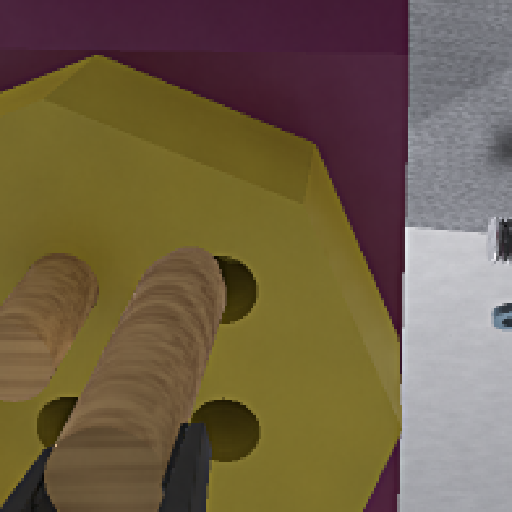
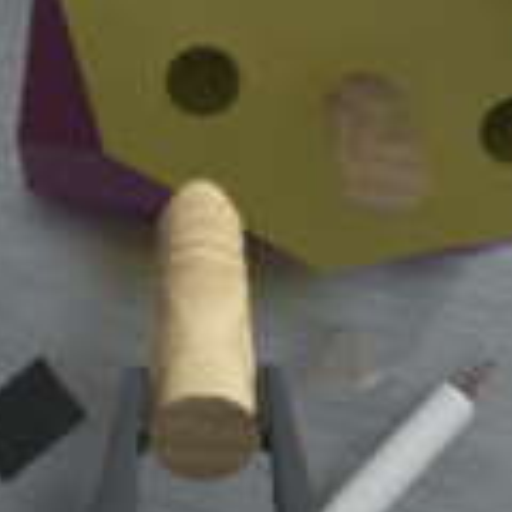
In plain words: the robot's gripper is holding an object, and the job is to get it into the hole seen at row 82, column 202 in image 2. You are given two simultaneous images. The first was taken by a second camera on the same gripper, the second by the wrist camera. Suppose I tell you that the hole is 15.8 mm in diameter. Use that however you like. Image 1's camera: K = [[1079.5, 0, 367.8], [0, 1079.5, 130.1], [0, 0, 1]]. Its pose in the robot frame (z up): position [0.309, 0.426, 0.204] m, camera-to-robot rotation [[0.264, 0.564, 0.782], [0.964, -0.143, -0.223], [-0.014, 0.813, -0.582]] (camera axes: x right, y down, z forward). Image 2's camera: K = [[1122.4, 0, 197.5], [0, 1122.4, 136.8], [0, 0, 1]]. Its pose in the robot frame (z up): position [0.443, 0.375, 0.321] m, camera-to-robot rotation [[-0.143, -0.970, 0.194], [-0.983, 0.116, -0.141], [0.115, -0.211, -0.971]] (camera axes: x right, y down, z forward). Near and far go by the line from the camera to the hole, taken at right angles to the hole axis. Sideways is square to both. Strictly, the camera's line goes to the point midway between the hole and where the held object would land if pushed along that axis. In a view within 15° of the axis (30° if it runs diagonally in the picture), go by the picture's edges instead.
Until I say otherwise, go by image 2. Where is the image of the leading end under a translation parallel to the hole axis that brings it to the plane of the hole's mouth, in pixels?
x=197, y=147
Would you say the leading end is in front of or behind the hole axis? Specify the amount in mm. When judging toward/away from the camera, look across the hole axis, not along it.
behind, 14.9 mm
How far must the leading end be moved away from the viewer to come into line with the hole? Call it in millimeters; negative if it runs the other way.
-14.9
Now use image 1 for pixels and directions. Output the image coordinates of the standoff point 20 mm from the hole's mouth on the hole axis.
x=206, y=333
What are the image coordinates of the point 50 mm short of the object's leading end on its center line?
x=132, y=415
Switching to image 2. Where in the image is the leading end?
x=199, y=206
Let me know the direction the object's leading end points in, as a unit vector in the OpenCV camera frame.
[-0.01, -0.44, 0.90]
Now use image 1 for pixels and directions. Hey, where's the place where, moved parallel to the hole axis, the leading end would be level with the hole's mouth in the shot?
x=211, y=223
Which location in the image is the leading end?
x=191, y=273
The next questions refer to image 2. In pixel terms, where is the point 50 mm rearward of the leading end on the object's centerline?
x=202, y=368
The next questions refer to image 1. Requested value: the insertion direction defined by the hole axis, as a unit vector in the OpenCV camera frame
[0.01, -0.27, 0.96]
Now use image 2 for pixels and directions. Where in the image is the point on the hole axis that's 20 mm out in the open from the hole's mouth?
x=204, y=123
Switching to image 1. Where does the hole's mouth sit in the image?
x=220, y=290
